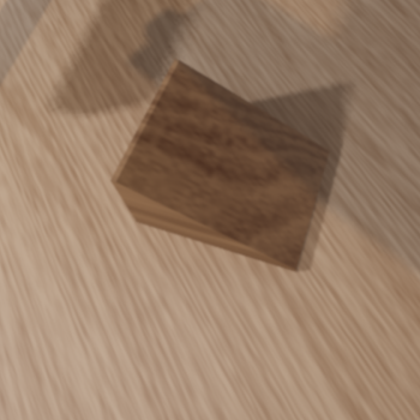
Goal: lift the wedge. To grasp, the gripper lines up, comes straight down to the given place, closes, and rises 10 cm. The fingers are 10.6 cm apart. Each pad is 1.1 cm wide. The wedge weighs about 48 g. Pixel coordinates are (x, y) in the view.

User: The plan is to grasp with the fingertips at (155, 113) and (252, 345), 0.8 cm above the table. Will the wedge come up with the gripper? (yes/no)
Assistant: no
